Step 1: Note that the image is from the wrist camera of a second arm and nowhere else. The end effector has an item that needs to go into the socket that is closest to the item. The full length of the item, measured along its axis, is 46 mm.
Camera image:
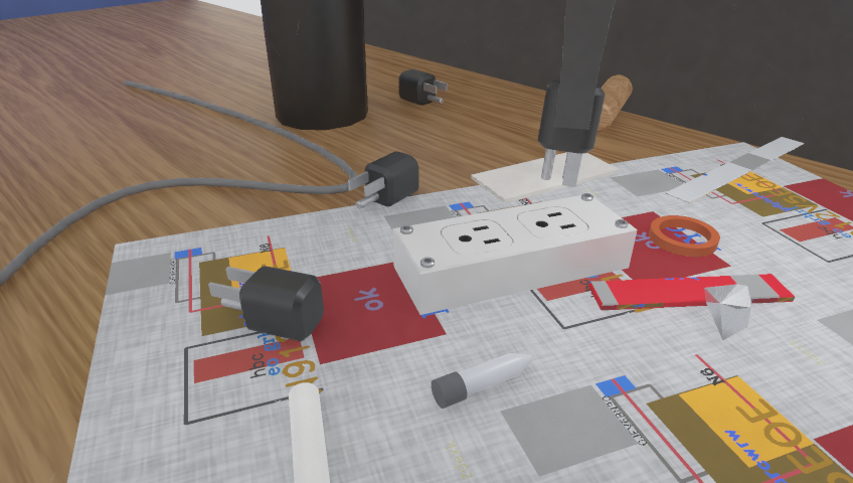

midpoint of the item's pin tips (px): (557, 181)
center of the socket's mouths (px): (552, 222)
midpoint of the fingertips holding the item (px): (572, 114)
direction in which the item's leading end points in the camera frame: [-0.10, 0.92, 0.38]
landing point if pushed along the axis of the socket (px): (552, 222)
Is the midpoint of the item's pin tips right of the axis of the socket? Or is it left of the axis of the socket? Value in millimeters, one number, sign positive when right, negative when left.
0.1
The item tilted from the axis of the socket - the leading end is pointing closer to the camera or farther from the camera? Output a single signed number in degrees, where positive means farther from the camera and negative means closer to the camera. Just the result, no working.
-11
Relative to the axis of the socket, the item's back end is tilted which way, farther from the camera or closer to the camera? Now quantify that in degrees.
farther, 11°
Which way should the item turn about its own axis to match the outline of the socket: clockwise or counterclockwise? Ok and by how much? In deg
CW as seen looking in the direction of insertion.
counterclockwise, 33°
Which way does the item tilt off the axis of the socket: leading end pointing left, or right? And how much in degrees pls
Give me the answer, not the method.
left, 3°
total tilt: 11°
